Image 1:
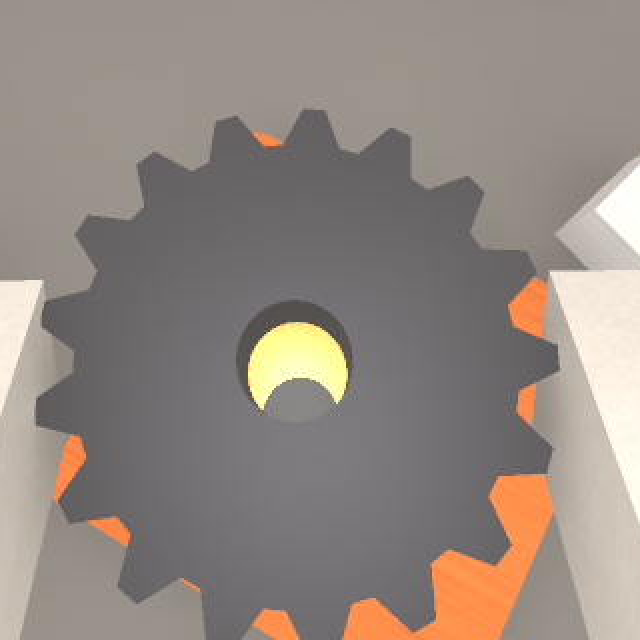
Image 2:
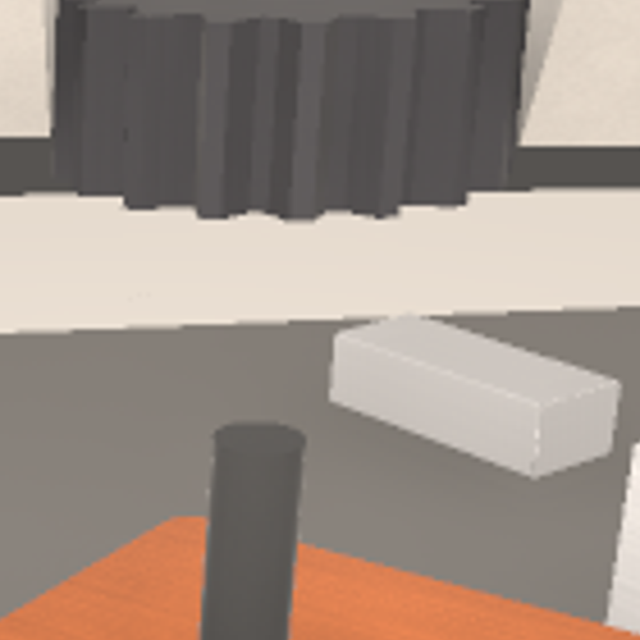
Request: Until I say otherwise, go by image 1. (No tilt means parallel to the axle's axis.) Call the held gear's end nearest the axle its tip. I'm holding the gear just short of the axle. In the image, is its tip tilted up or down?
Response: Down
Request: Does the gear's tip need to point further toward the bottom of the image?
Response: No
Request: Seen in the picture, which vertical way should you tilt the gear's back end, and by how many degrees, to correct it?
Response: Down, 3°
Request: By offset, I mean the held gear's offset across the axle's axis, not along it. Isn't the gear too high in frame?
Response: Yes
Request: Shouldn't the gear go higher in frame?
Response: No
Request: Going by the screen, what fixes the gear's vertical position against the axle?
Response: Bring it lower
